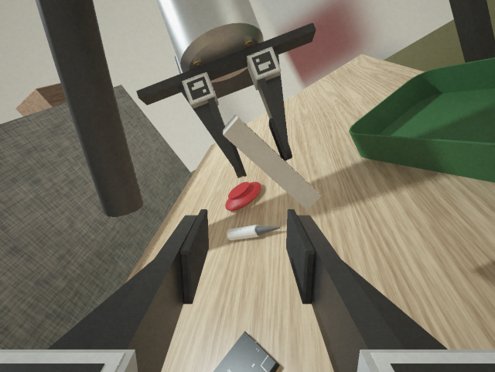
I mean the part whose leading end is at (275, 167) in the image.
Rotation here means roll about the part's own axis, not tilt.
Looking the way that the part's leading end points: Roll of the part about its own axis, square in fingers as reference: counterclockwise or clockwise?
clockwise
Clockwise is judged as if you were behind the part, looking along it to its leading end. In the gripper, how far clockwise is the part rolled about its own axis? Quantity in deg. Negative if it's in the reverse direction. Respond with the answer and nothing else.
28
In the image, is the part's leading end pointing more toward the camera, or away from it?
toward
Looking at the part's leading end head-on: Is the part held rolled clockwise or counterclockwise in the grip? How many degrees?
28° counterclockwise
